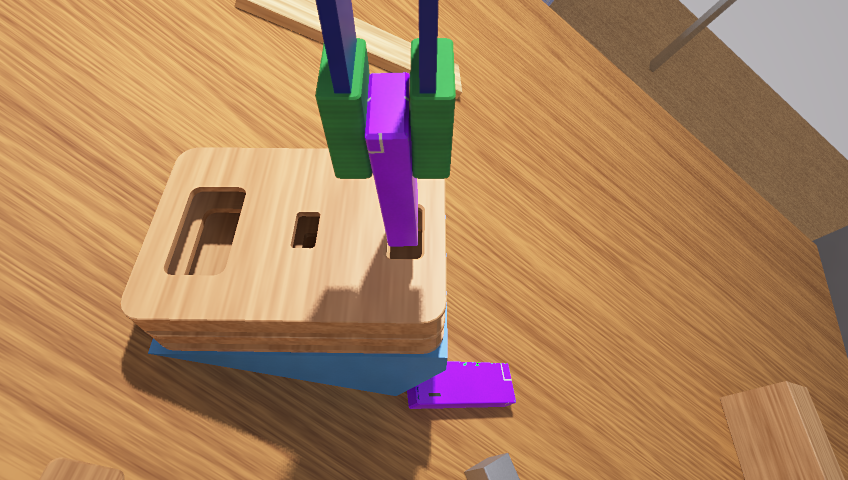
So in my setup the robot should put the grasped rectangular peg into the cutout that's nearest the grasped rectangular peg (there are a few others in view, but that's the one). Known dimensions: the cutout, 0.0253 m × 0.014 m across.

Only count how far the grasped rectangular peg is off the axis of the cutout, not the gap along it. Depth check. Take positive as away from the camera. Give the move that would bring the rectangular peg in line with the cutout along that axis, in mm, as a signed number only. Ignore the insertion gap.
+4.4
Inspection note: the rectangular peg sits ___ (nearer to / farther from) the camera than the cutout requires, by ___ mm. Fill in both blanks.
Nearer to, 4.4 mm
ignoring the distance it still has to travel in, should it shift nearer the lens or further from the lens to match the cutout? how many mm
further from the lens, 4.4 mm
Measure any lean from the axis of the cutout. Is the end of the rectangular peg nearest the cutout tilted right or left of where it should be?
right
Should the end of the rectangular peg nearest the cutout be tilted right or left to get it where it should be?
left
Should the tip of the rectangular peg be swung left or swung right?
It should be swung left.
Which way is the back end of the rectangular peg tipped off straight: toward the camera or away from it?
The back end is tipped toward the camera.
